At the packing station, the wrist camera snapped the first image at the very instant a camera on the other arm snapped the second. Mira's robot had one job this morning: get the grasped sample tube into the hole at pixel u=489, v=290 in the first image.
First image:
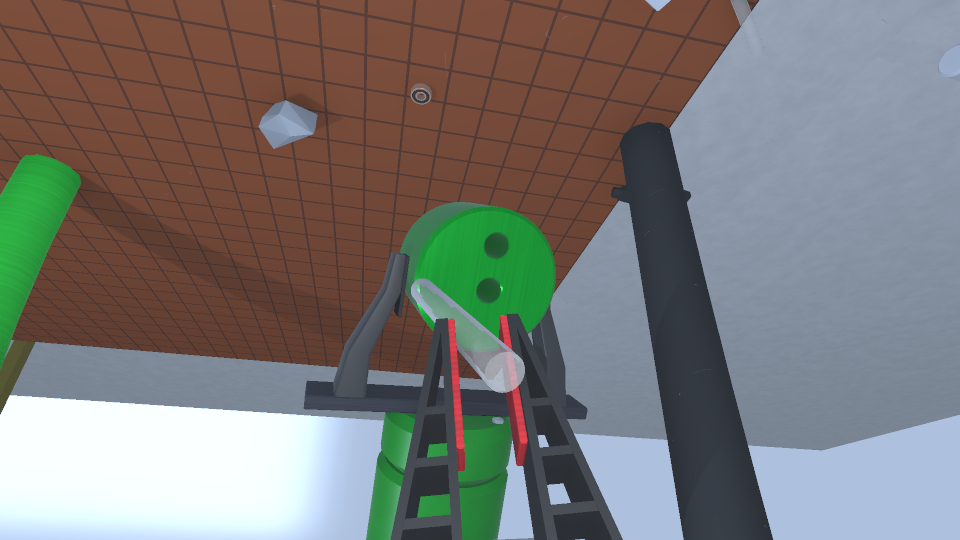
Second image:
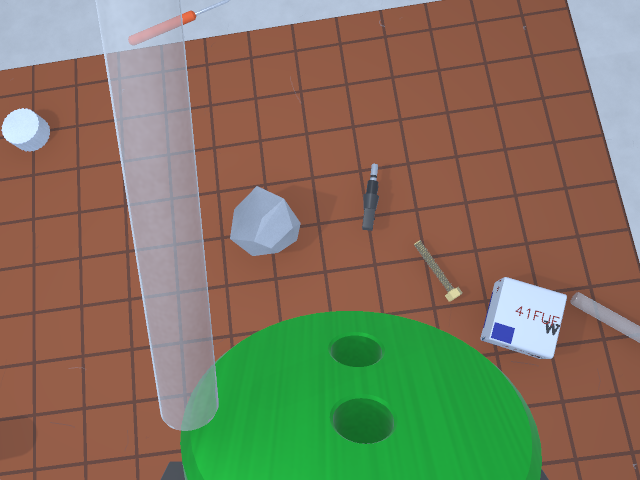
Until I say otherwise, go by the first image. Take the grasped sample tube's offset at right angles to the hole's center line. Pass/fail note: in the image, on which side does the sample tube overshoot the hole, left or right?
Left
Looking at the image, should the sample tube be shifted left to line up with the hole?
No
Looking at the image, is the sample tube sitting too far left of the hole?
Yes
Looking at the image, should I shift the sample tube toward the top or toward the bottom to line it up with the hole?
Shift it toward the bottom of the image.
